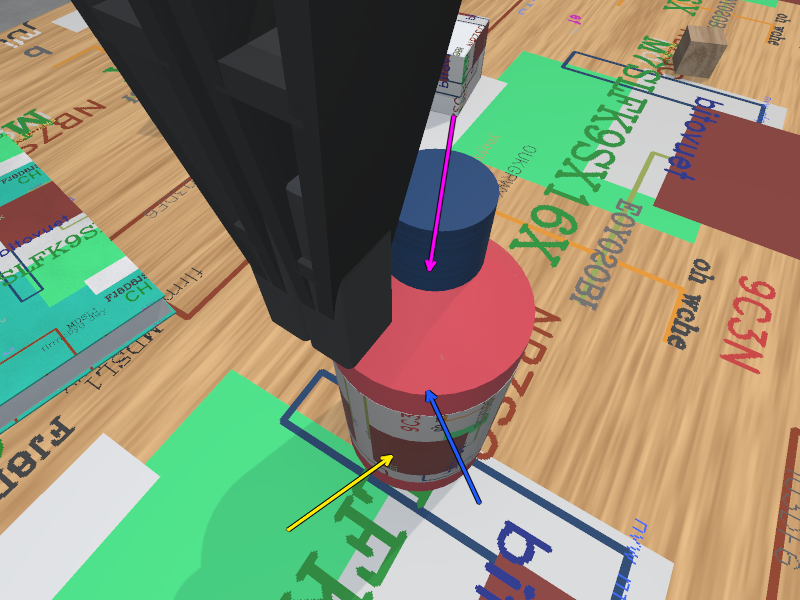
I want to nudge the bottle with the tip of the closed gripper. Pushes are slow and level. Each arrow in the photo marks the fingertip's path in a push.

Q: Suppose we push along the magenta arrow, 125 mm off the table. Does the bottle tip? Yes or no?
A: Yes
